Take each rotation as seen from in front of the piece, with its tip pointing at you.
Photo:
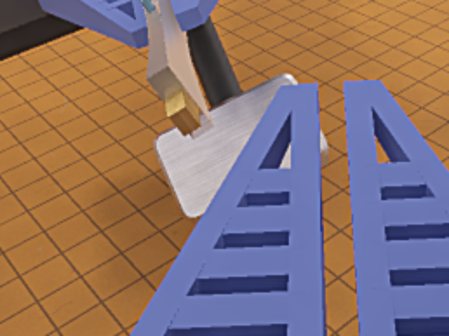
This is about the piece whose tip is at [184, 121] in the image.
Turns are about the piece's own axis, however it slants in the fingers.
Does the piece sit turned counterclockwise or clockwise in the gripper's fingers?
Counterclockwise

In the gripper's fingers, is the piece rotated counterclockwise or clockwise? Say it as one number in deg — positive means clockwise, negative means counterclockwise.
-12
